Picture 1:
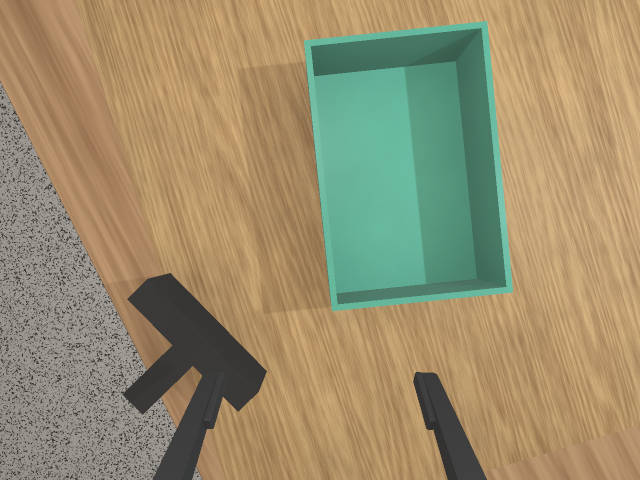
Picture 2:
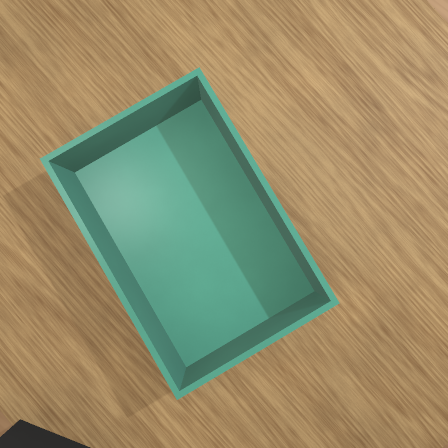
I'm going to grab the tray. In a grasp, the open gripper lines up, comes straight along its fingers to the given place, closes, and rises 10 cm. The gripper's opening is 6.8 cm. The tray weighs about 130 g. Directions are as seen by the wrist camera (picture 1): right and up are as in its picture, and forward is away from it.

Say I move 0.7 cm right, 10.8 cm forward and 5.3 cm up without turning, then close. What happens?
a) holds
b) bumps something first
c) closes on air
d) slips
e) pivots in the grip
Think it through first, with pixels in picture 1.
Open fingertips: (282, 235) and (378, 235)
Their height above the table: 1.8 cm
Way in: clear.
The fingers overlap it by 2.7 cm from their tips.
Width at the pads: 0.4 cm
Once gripped, the pads press on it head-on.
Weight: about 130 g
Center of mass: (398, 175)
The pads can hold that.
Answer: a
